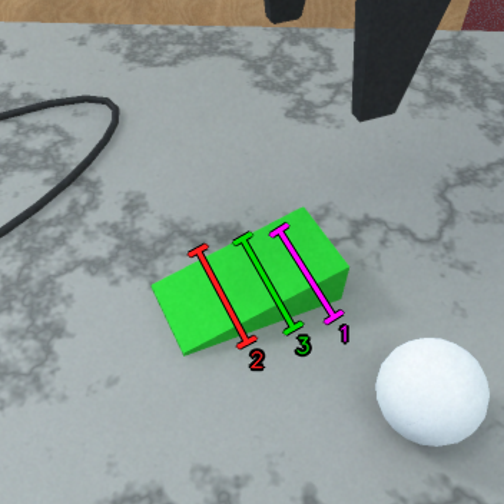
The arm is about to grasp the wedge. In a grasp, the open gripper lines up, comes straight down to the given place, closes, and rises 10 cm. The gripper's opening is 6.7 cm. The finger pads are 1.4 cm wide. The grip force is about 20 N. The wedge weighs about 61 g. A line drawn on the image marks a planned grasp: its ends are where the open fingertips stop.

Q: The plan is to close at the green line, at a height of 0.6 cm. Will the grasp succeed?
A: Yes
